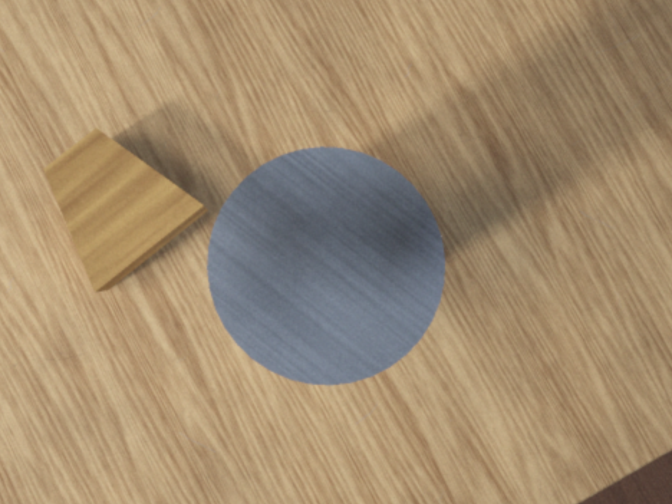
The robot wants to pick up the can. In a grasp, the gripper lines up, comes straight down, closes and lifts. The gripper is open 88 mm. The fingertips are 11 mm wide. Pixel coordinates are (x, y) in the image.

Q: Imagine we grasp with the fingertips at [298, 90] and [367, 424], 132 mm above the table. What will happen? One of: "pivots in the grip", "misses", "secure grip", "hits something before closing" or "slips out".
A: misses
